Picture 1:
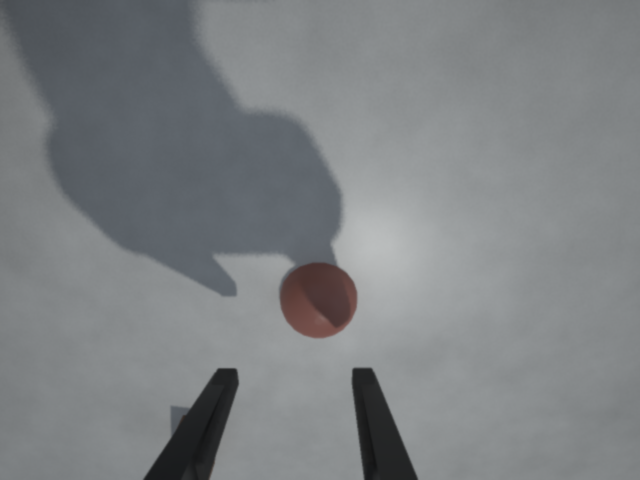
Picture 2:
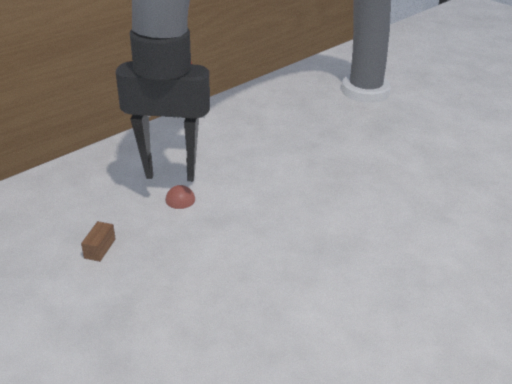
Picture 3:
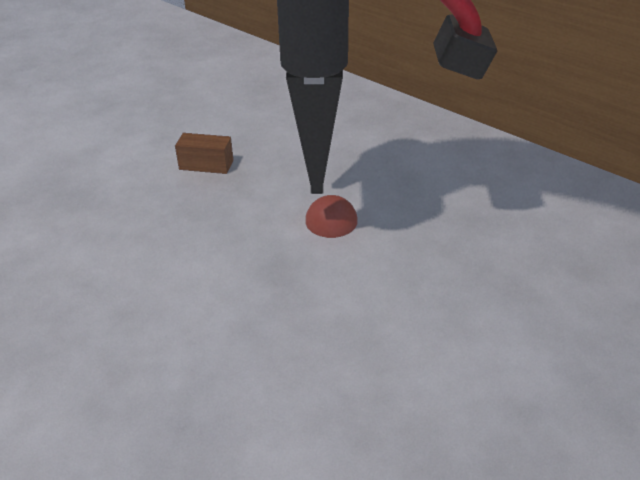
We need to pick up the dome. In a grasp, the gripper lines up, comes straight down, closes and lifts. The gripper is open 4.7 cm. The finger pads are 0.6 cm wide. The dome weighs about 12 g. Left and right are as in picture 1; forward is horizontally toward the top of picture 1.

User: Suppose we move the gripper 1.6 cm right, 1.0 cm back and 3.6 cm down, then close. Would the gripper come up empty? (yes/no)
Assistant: yes

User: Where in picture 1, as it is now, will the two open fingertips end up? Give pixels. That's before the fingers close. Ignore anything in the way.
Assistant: (287, 337) and (372, 336)

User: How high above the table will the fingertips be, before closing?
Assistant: 0.7 cm

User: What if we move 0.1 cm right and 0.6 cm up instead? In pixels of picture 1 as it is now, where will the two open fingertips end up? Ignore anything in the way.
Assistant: (237, 387) and (355, 387)

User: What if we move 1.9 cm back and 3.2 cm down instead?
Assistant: (257, 356) and (344, 355)
